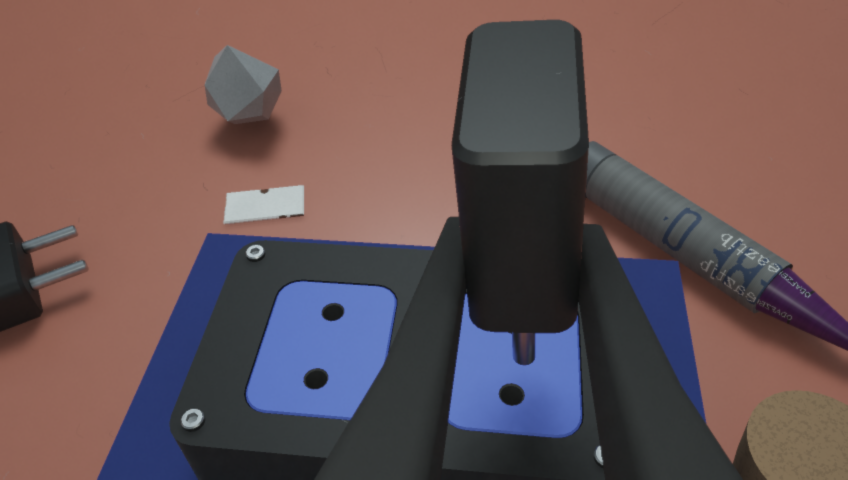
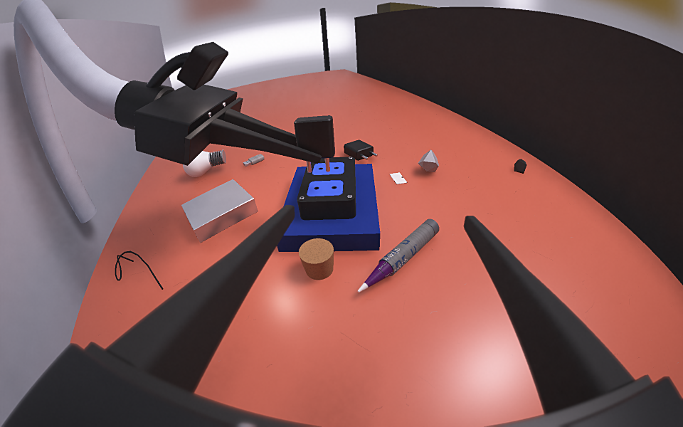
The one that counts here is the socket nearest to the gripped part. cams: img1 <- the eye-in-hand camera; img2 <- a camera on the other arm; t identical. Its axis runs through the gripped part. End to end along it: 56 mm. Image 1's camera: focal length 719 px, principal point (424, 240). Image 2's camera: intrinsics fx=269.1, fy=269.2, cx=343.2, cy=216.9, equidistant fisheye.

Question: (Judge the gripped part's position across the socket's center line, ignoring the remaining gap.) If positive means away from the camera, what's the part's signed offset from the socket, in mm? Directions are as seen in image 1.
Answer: -4 mm

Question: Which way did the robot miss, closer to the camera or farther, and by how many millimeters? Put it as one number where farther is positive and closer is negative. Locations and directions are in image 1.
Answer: -4 mm

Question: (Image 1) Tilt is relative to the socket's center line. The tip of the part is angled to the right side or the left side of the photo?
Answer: It is angled to the right side.

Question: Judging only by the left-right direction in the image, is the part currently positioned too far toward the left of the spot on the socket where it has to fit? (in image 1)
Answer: No
